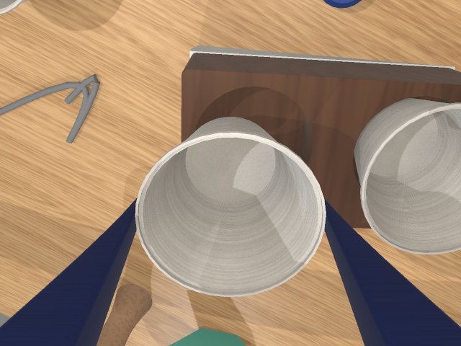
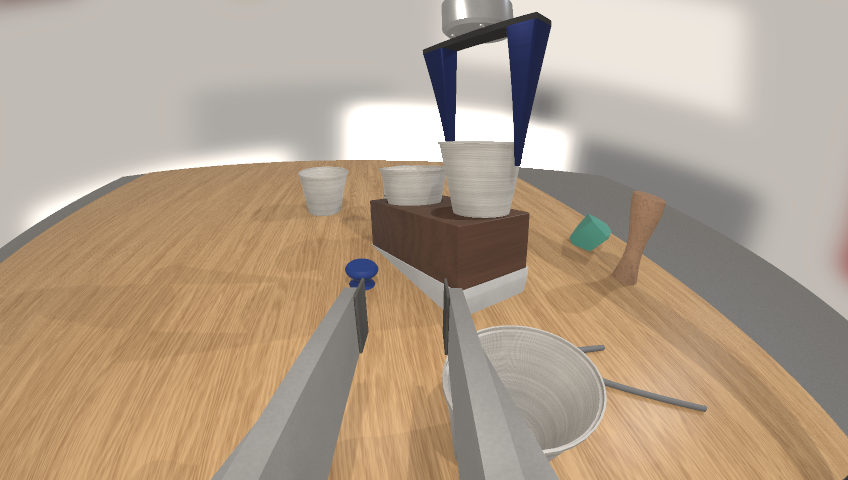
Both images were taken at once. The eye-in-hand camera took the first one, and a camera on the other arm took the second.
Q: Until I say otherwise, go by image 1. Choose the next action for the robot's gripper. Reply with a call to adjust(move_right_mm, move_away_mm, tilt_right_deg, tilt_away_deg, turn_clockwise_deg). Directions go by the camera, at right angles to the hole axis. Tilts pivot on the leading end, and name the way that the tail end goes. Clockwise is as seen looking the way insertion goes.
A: adjust(12.0, -7.5, 0, 0, 0)
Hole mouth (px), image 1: (252, 146)
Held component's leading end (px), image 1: (230, 162)
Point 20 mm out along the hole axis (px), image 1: (254, 161)
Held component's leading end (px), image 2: (481, 211)
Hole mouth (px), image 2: (465, 212)
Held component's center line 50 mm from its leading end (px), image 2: (481, 153)
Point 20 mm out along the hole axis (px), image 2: (465, 189)
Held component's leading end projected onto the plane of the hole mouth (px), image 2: (481, 212)
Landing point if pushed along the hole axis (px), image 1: (230, 161)
